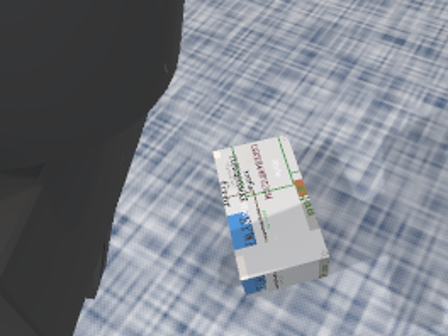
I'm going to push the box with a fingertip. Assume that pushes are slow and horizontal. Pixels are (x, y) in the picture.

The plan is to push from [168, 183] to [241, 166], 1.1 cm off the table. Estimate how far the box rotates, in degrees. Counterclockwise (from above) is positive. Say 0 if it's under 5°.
-26
